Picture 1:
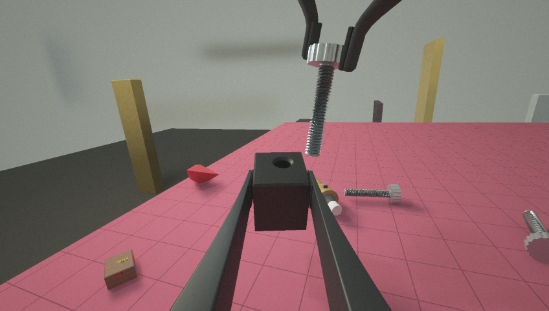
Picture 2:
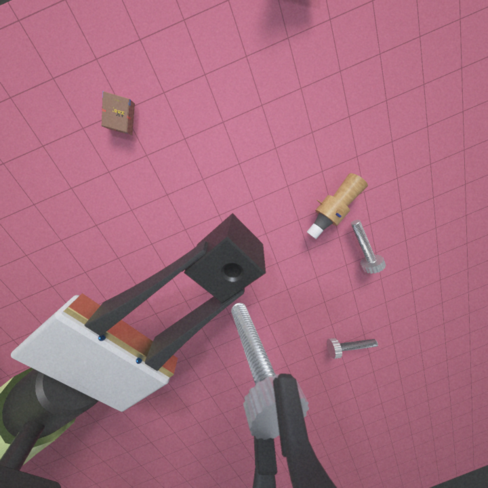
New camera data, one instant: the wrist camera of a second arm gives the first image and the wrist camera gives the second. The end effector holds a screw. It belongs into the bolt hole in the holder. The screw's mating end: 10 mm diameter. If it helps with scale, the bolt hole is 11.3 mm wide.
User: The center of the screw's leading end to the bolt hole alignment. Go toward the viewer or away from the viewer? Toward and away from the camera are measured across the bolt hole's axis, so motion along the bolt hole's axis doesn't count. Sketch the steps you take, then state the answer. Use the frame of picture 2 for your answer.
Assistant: Picture 2: leading end at [238, 308], bolt hole at [232, 272]
Picture 1: leading end at [312, 154], bolt hole at [282, 162]
Let g be the gap along the axis, d the offset away from picture 2's camera, and s the offset to the right in picture 2
s ≈ 6.3 mm
In picture 2 it looks 22.4 mm out along the axis: 0.6 g + 0.8 d - 0.03 s = 22.4
In picture 1 it looks 5.3 mm out along the axis: 0.85 g - 0.36 d + 0.39 s = 5.3
Solving: g = 11.6 mm, d = 19.5 mm
Answer: toward

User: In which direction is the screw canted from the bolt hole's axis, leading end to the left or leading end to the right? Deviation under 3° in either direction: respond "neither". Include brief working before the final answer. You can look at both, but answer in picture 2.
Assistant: Leading end at [238, 308]
50 mm back along its center line: [267, 385]
If it were straight, that would be at [232, 397]
The difference has a component of 34.1 px to the right
At about 2.33 px/mm, that's 34.1 / 2.33 = 14.6 mm
Its back end leans asin(14.6 / 50) = 17° that way, so its leading end points to the left
Answer: left

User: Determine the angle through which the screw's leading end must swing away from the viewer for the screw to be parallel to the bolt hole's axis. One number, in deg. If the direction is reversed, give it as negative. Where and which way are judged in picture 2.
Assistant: -8

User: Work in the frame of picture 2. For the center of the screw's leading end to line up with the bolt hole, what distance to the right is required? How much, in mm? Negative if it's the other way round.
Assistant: -6.3
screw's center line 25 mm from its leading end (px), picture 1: [318, 115]
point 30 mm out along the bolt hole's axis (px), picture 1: [284, 122]
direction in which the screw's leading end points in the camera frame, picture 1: [-0.12, 0.97, 0.22]
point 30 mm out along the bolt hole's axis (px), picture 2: [227, 307]
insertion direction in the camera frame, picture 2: [0.03, -0.49, 0.87]
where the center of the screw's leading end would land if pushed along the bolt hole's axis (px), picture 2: [239, 296]
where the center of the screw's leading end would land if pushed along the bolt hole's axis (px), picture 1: [310, 170]
